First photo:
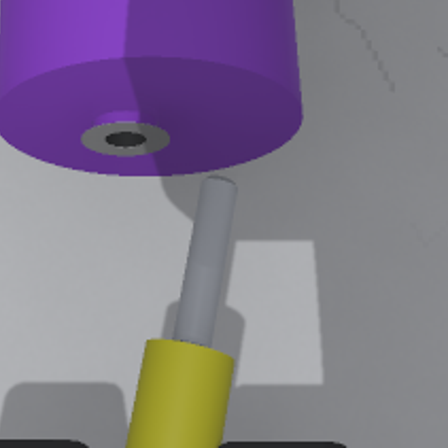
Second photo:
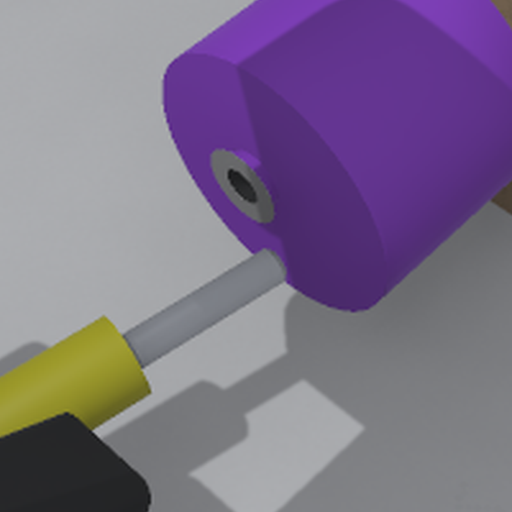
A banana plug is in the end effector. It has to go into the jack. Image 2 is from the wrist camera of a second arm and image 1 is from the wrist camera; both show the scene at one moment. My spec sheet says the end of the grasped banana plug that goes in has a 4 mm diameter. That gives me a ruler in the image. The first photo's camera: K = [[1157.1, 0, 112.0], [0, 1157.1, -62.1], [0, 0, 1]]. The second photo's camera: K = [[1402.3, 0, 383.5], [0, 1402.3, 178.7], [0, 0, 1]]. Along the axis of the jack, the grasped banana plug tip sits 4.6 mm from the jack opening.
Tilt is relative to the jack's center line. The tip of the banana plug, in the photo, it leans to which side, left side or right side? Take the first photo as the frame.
right
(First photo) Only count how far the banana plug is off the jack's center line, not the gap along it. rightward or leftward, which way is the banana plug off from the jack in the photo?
rightward
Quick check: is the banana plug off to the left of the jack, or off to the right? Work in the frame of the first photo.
It's off to the right.
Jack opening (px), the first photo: (125, 139)
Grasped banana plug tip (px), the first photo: (220, 180)
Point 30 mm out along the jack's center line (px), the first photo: (126, 433)
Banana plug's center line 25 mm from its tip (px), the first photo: (177, 425)
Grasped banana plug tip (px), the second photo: (279, 262)
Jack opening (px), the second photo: (242, 186)
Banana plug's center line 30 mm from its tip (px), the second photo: (19, 420)
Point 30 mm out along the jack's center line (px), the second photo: (22, 363)
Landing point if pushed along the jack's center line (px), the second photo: (310, 235)
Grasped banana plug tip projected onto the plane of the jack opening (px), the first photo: (218, 139)
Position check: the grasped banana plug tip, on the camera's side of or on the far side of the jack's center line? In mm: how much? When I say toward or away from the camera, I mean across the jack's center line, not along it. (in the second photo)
Camera's side, 5 mm
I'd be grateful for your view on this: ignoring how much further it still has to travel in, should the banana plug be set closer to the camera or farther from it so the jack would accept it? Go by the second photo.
farther
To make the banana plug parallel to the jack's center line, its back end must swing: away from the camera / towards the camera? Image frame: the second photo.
Towards
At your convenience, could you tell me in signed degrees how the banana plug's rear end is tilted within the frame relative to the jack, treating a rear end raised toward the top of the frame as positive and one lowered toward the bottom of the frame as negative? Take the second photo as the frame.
+9°
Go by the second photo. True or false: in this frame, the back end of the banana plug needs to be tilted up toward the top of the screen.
False
